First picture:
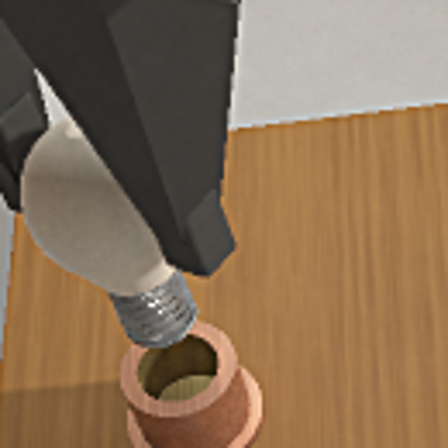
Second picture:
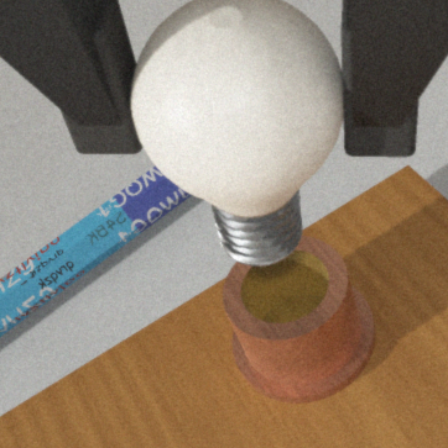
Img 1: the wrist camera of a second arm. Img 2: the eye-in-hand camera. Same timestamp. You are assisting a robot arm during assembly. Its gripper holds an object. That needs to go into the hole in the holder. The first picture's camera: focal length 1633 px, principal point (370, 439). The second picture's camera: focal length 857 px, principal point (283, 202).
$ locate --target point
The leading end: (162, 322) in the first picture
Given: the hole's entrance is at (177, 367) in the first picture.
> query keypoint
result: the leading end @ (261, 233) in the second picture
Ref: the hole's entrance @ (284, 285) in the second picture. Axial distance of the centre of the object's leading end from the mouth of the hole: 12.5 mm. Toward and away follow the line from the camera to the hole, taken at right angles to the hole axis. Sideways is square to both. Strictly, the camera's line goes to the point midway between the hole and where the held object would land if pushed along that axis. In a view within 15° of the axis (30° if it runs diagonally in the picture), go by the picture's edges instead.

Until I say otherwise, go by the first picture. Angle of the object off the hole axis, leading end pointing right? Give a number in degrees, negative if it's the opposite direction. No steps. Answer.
2
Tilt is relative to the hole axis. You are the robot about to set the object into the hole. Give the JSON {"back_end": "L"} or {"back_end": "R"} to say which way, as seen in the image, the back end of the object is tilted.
{"back_end": "L"}
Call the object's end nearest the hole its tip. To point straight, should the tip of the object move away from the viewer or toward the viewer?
away
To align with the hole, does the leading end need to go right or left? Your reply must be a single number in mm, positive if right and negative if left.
0
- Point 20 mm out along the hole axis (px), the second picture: (251, 198)
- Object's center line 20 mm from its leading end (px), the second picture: (245, 137)
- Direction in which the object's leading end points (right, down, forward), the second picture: [0.08, 0.61, 0.79]
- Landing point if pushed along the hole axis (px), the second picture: (281, 285)
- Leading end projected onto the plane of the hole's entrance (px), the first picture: (180, 369)
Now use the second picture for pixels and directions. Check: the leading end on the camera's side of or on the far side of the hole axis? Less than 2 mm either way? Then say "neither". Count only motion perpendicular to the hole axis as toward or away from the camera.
neither
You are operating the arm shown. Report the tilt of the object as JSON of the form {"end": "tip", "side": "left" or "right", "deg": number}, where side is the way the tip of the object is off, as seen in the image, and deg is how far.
{"end": "tip", "side": "left", "deg": 7}
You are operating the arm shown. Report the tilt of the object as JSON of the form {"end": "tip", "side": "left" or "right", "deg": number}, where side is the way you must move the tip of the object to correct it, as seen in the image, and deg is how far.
{"end": "tip", "side": "right", "deg": 7}
